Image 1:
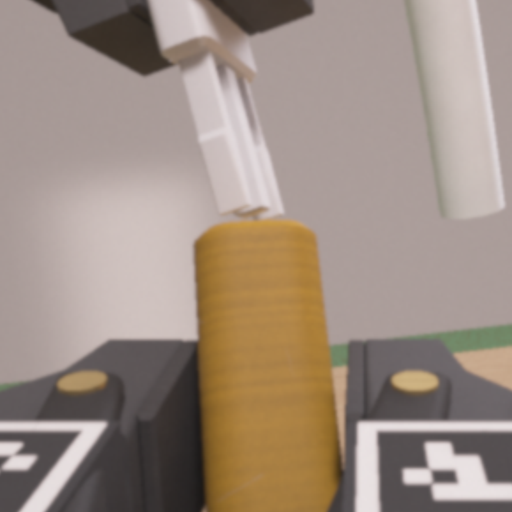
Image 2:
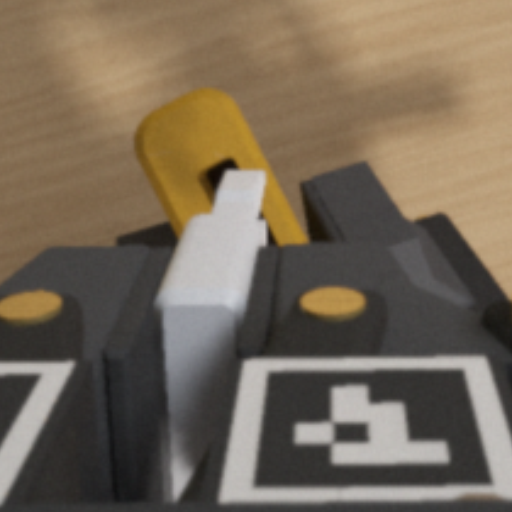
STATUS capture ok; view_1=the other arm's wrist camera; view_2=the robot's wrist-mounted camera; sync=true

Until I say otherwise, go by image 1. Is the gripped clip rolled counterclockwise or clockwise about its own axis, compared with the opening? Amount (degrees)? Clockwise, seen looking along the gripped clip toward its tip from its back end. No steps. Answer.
Clockwise, 26 degrees

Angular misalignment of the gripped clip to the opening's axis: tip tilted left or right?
Right

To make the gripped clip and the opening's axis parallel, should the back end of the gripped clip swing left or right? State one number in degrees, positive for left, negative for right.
-10

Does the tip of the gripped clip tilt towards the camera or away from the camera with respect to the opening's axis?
Away

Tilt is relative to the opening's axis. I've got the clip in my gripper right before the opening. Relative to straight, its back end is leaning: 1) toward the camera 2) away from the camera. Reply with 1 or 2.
1
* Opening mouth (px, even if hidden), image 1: (257, 276)
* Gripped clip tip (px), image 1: (253, 214)
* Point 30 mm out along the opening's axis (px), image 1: (242, 99)
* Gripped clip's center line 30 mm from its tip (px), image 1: (203, 28)
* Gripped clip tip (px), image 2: (247, 232)
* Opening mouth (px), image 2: (245, 225)
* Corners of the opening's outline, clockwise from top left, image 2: (194, 173), (232, 153), (296, 278), (259, 298)
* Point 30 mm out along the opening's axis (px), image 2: (242, 245)
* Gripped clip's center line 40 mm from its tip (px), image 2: (207, 398)
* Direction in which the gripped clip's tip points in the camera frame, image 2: [0.00, -0.23, 0.97]
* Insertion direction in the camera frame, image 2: [-0.07, 0.05, 1.00]
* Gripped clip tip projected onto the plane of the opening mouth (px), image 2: (247, 227)
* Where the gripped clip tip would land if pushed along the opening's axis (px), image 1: (258, 276)

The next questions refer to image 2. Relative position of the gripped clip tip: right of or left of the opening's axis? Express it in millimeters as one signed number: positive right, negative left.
0.3

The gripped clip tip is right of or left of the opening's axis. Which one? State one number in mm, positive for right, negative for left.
0.3

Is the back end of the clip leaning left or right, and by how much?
Left, 4°

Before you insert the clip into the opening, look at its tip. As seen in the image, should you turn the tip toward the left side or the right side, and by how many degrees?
The left side, 4 degrees
